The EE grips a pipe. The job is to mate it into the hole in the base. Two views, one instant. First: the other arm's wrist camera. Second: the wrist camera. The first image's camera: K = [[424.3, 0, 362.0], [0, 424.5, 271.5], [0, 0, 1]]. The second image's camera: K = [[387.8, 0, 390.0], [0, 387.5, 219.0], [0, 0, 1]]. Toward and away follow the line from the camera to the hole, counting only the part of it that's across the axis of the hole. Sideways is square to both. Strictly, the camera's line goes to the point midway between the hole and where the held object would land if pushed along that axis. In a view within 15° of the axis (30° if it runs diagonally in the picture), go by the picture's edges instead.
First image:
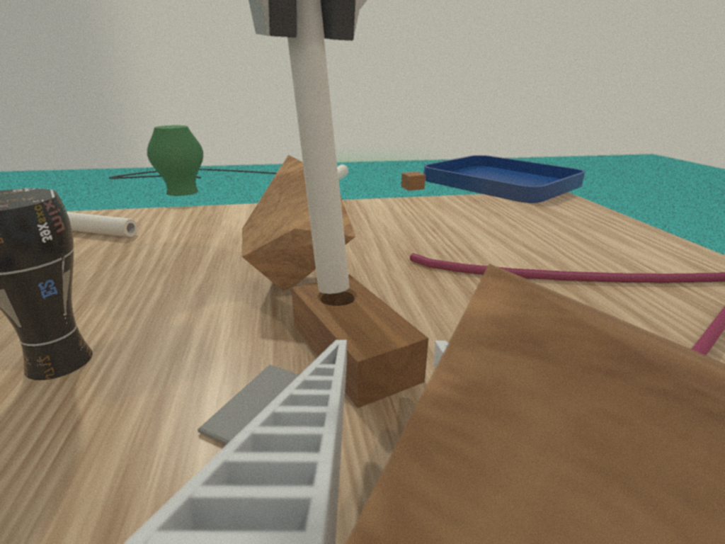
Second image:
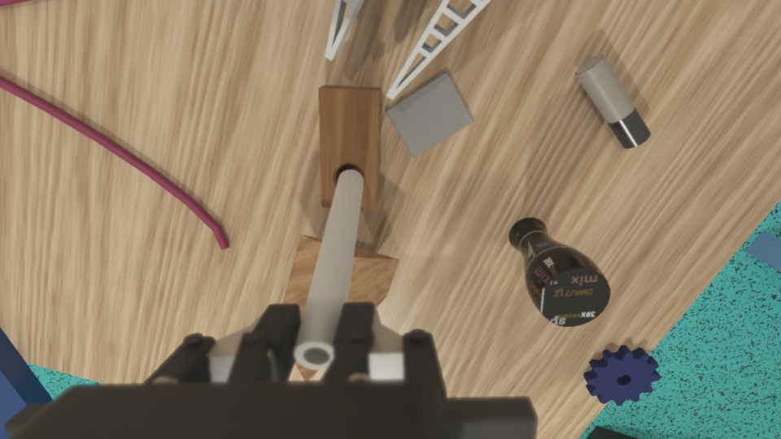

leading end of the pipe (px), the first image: (334, 288)
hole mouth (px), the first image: (337, 296)
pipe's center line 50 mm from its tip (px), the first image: (320, 167)
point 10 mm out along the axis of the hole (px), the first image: (337, 275)
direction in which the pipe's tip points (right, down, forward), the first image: [0.09, 0.95, 0.29]
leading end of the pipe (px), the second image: (351, 181)
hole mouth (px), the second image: (349, 178)
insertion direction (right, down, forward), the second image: [0.01, -0.39, 0.92]
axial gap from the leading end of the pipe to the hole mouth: 4.2 mm
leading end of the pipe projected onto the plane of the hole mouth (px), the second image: (351, 178)
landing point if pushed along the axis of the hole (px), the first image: (334, 296)

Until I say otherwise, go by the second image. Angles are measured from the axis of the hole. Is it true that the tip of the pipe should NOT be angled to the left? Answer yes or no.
yes

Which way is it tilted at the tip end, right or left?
left

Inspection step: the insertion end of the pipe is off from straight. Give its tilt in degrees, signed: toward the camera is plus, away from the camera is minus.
9°

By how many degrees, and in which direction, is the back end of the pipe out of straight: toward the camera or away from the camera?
9°, away from the camera
